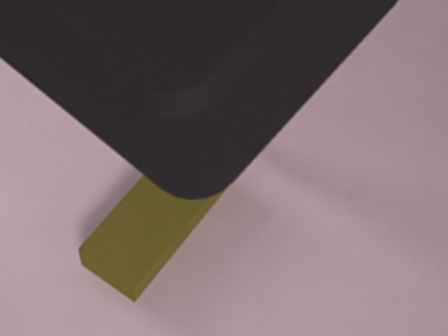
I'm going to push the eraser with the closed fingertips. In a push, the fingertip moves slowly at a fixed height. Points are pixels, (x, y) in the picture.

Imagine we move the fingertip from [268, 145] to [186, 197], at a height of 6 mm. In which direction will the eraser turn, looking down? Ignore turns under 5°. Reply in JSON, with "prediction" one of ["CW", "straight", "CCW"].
{"prediction": "straight"}

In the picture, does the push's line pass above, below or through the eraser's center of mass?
Through it
